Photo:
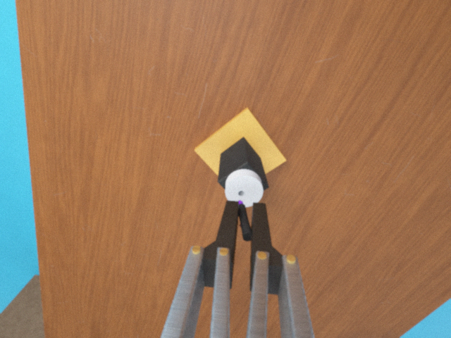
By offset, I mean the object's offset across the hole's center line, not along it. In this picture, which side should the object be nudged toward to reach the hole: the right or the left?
It should be nudged toward the right.

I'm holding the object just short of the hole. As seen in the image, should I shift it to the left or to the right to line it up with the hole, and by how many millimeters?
To the right, 2 mm

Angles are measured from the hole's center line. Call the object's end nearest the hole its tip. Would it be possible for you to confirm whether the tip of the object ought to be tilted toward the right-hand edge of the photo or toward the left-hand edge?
It ought to be tilted toward the right-hand edge.
